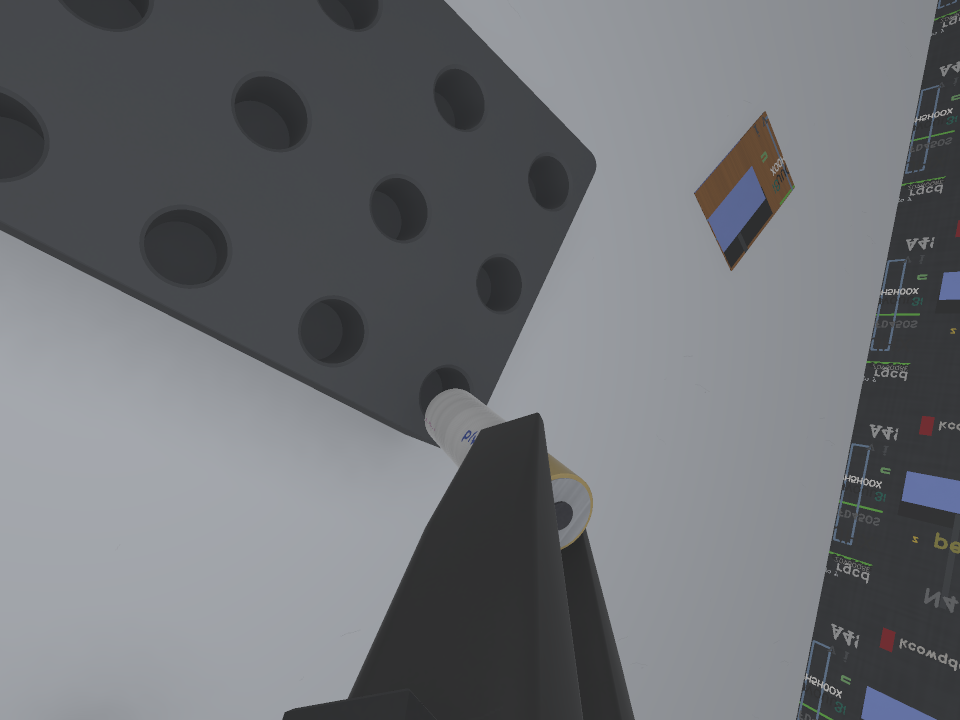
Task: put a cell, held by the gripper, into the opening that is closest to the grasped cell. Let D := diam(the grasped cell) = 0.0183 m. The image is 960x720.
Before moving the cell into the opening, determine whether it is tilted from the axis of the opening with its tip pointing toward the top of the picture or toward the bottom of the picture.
Up
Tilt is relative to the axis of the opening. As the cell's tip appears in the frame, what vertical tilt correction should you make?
Tip tilted down
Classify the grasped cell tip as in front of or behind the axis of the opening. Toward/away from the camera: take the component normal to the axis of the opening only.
In front
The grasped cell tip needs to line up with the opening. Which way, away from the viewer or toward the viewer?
Away
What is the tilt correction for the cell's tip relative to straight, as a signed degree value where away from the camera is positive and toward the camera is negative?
-6°
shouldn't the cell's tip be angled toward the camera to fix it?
yes
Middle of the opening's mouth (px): (447, 396)
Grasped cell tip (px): (452, 416)
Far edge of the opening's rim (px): (470, 402)
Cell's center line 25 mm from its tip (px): (483, 445)
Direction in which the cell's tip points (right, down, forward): [-0.39, -0.23, 0.89]
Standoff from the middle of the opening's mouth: 0.0121 m
